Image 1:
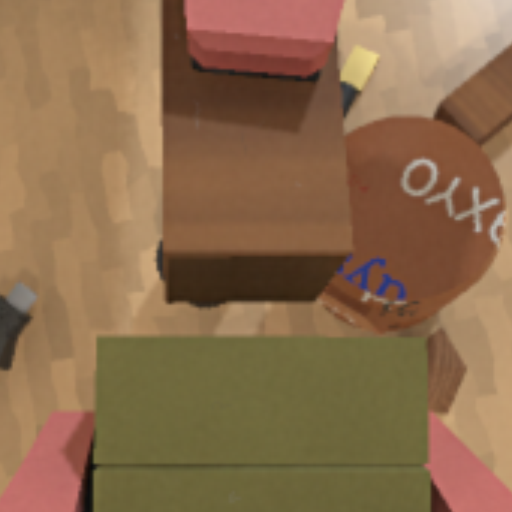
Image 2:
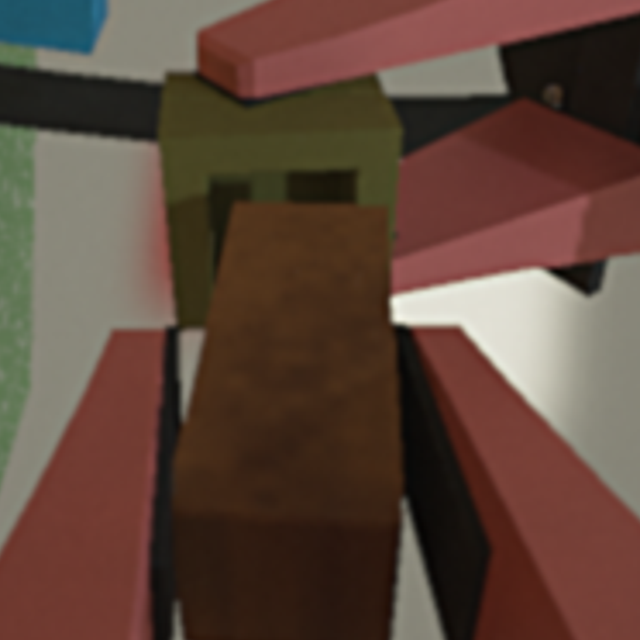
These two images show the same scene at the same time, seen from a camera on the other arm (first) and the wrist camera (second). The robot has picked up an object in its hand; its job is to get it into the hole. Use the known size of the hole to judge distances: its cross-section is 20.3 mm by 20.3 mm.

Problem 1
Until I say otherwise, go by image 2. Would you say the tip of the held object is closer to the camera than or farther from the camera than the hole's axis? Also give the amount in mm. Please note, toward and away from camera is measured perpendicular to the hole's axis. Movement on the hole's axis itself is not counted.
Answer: farther, 0.6 mm
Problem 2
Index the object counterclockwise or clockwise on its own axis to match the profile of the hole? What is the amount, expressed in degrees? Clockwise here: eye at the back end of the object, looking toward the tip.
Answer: clockwise, 0.6°
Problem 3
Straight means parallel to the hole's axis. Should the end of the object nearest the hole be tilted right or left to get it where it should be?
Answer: left
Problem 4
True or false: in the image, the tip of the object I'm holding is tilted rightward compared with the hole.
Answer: True
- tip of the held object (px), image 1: [248, 282]
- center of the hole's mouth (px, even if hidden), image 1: [247, 343]
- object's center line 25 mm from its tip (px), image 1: [241, 91]
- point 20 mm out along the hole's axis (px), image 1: [247, 181]
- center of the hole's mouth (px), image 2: [281, 236]
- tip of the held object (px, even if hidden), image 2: [310, 264]
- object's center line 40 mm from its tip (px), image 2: [290, 508]
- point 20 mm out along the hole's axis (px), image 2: [294, 325]
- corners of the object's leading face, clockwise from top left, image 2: [238, 202], [384, 206], [377, 320], [244, 315]
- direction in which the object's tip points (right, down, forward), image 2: [0.09, -0.54, 0.83]
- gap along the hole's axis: 7.0 mm
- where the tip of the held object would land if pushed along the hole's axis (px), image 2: [305, 236]
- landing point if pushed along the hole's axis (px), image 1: [249, 341]
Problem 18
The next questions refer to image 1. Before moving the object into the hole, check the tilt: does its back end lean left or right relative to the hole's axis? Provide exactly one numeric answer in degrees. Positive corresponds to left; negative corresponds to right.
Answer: 2.1
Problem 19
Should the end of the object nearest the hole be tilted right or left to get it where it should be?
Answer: left
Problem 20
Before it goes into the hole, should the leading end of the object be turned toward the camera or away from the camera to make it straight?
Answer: away
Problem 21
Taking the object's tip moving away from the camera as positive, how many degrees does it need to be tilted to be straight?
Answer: 8.9°
